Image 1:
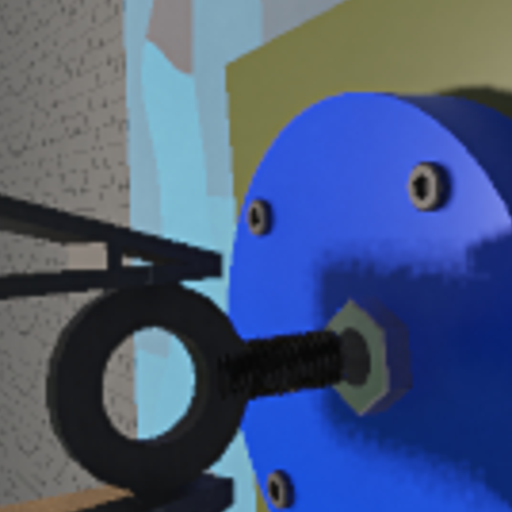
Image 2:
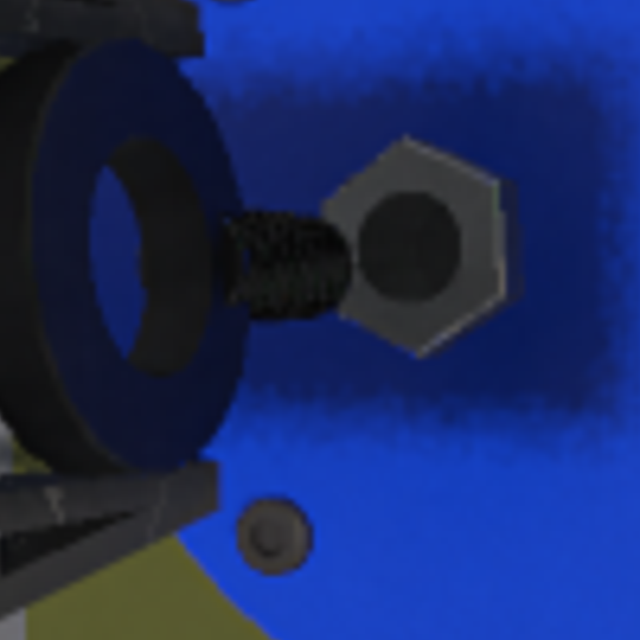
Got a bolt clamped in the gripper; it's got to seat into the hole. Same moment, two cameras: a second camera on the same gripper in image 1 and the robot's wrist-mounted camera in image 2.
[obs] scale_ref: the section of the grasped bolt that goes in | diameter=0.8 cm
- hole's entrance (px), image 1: (352, 357)
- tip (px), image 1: (332, 357)
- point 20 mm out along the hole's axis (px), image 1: (232, 374)
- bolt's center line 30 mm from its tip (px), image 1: (124, 387)
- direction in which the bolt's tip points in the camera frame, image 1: [0.89, -0.04, 0.46]
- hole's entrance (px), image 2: (408, 247)
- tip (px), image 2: (306, 267)
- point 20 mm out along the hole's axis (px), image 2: (291, 243)
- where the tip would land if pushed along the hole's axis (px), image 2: (346, 267)
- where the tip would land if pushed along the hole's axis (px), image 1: (374, 351)
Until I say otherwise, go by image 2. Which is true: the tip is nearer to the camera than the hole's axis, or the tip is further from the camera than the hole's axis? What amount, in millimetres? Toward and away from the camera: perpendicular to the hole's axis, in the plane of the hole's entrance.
further, 5.2 mm
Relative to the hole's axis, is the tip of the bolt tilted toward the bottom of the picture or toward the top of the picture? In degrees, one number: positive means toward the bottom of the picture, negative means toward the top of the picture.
1
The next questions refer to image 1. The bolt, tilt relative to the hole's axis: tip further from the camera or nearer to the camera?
nearer
